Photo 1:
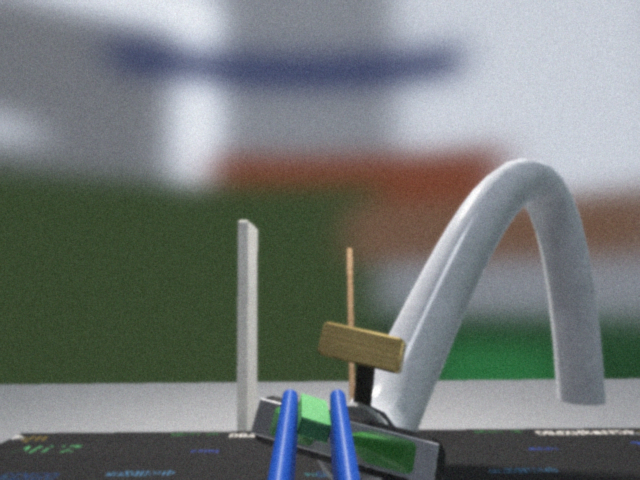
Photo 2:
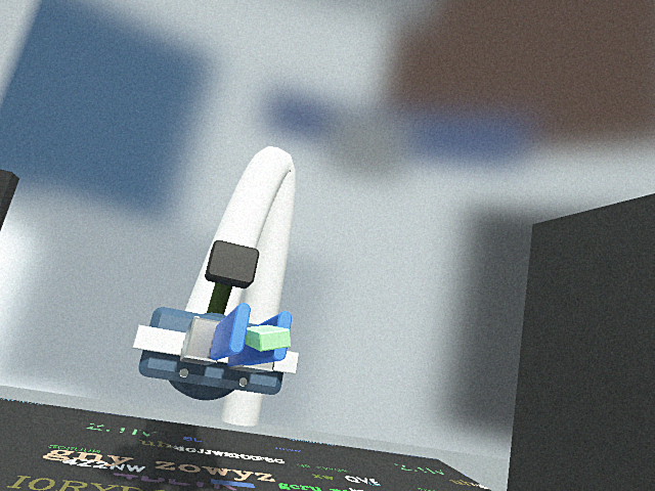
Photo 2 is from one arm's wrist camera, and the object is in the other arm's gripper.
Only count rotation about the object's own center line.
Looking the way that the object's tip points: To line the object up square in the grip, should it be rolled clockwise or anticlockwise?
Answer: Anticlockwise
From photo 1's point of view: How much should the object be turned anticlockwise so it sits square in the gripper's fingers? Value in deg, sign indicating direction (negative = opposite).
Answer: 17
